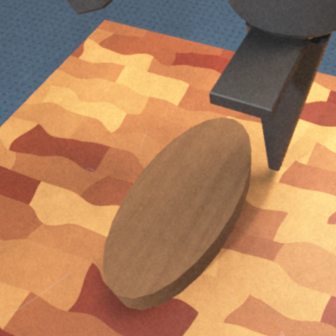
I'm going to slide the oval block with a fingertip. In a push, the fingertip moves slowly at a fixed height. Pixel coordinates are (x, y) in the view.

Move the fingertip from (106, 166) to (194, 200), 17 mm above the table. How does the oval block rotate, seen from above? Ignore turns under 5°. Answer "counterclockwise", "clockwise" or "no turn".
no turn

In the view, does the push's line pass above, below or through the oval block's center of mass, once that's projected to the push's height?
Through it

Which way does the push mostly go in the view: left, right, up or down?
right
